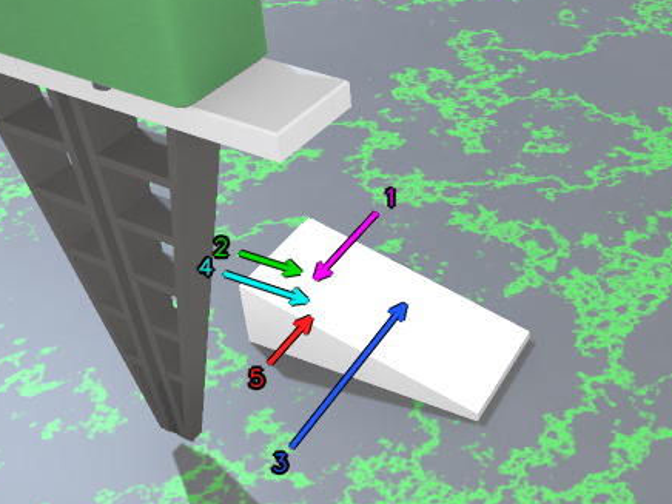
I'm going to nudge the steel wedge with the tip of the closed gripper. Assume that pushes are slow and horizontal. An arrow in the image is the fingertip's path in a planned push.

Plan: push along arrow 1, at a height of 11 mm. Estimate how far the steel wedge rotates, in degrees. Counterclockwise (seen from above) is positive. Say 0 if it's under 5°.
16
